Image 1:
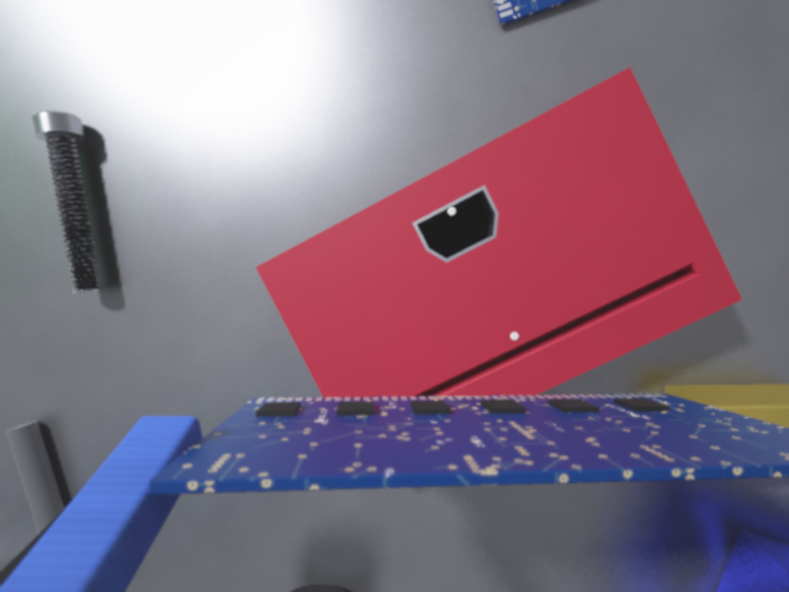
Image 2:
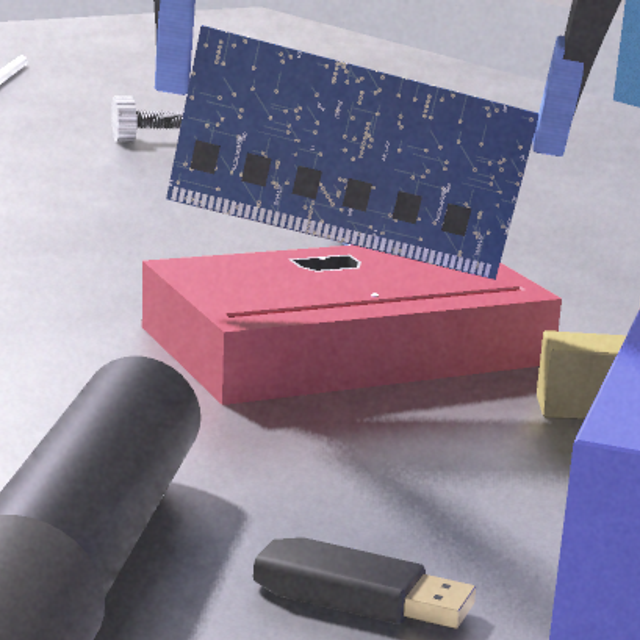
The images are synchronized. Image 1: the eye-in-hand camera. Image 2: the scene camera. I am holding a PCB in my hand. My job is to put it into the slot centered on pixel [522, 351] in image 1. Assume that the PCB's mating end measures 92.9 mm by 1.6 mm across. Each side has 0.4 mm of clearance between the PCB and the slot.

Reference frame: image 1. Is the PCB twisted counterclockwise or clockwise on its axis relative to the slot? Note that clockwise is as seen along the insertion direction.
Clockwise
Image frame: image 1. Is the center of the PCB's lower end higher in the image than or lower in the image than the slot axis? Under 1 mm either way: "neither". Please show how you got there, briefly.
Leading end at [468, 399], slot at [522, 351]
Gap along the axis ≈ 19.1 mm
Pushed straight in, it lands at [464, 377]
Its miss has a component of 26.8 px down in the image
Scale that way ≈ 3.77 px/mm
Offset = 26.8 / 3.77 = 7.1 mm
Answer: Lower
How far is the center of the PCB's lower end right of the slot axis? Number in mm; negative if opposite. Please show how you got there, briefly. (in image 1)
Leading end at [468, 399], slot at [522, 351]
Gap along the axis ≈ 19.1 mm
Pushed straight in, it lands at [464, 377]
Its miss has a component of 57.5 px left
Scale that way ≈ 3.88 px/mm
Offset = 57.5 / 3.88 = 14.8 mm
Answer: -14.8
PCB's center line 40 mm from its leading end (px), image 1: [534, 457]
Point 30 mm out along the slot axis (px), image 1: [548, 382]
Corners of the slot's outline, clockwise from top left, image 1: [366, 420], [686, 267], [690, 276], [370, 428]
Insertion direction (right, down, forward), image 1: [0.08, -0.08, 0.99]
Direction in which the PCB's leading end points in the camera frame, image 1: [-0.09, 0.03, 1.00]
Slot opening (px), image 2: [382, 301]
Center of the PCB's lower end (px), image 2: [333, 240]
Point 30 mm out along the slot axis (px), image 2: [389, 198]
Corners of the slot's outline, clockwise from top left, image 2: [232, 313], [514, 287], [518, 289], [236, 316]
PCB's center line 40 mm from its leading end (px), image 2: [366, 96]
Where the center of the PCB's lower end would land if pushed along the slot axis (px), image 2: [329, 305]
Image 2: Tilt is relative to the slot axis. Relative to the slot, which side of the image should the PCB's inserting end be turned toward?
Right
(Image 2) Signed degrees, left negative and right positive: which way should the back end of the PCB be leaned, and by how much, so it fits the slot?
-10°
